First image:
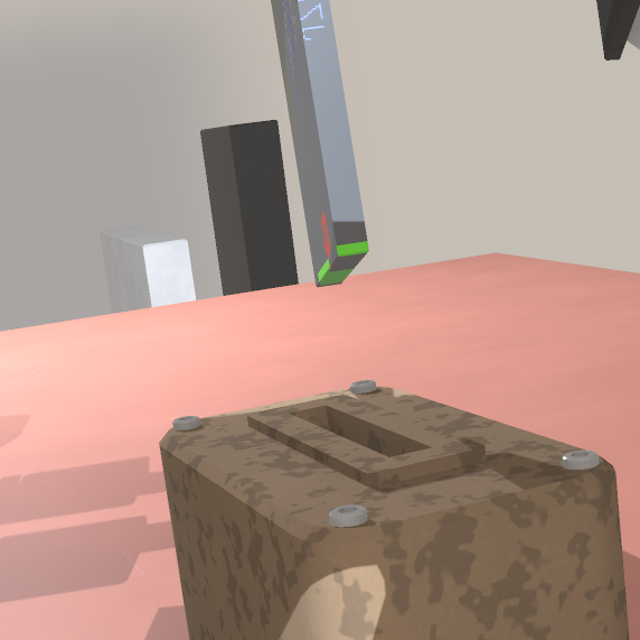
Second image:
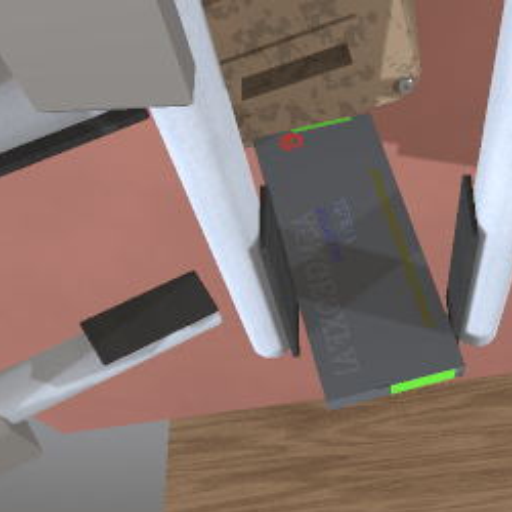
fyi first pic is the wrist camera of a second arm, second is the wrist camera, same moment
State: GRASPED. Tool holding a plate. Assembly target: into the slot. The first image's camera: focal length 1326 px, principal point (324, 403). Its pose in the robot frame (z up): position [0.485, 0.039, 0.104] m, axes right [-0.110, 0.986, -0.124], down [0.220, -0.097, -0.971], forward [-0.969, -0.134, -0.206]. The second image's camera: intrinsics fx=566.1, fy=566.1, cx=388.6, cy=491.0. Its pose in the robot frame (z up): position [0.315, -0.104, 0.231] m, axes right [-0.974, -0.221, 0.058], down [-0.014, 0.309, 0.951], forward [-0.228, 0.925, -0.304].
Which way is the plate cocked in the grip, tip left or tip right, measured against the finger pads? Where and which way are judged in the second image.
left
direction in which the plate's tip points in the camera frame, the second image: [-0.28, -0.91, 0.30]
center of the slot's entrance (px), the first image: (354, 428)
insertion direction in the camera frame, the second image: [-0.06, -0.95, 0.30]
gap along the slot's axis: 21.3 mm
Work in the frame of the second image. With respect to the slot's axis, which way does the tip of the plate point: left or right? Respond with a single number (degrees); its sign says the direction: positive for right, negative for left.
-13
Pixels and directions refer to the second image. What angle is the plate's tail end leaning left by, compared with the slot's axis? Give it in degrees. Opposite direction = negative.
-13
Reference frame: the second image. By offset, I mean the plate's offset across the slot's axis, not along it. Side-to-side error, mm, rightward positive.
5.7 mm
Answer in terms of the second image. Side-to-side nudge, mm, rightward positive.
-5.7 mm
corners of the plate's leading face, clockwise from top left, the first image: (338, 256), (369, 252), (342, 283), (316, 287)
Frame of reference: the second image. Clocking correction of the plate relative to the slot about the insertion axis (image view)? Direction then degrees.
CCW 15 deg
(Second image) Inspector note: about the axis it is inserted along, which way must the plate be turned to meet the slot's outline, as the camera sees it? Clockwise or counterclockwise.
counterclockwise
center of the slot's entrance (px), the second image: (291, 73)
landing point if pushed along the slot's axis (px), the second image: (311, 76)
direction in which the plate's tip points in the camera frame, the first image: [0.16, 0.99, -0.01]
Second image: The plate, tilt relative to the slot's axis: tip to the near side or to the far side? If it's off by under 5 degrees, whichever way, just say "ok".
ok
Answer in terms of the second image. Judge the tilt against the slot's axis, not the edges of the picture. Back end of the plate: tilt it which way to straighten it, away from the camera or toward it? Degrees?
Away from the camera, 2°
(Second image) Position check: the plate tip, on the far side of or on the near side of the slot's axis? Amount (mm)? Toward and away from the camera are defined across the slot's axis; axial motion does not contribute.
far side, 0.6 mm
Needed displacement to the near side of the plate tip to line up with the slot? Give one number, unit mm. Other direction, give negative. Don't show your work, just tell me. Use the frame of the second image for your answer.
0.6
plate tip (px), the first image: (340, 271)
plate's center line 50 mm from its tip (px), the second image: (358, 270)
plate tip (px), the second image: (312, 131)
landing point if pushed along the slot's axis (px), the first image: (358, 419)
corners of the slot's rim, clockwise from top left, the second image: (230, 82), (346, 42), (353, 63), (241, 101)
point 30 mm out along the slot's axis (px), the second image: (292, 151)
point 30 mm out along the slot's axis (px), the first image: (327, 212)
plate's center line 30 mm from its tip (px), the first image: (306, 60)
